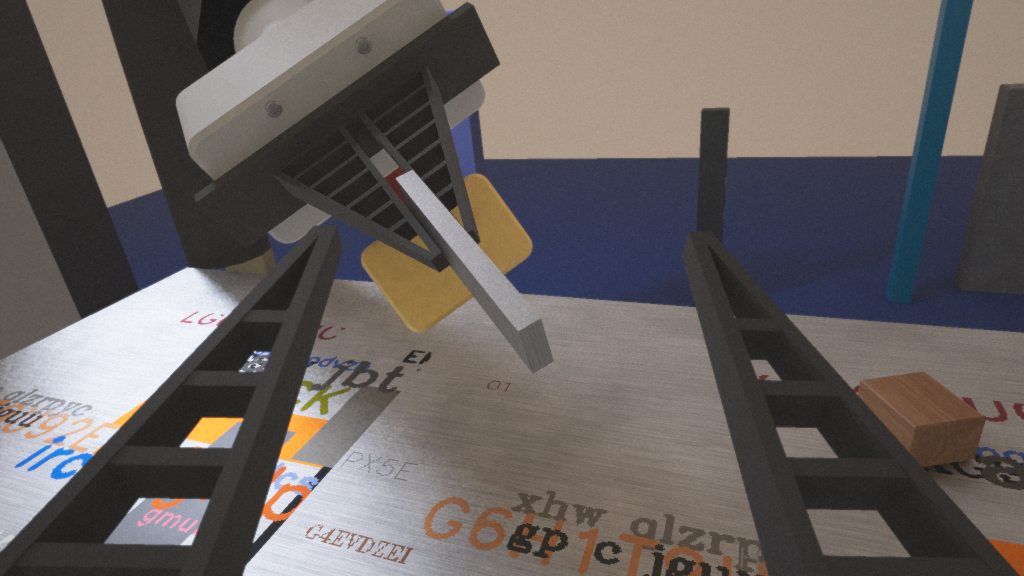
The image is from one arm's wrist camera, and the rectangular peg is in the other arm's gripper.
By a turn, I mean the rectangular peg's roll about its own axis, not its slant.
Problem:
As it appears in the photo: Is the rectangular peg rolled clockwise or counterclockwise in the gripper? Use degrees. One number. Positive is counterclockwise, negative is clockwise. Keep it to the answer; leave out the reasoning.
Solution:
-10
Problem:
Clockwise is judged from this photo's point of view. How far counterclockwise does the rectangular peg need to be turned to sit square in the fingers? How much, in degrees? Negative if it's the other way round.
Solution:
10
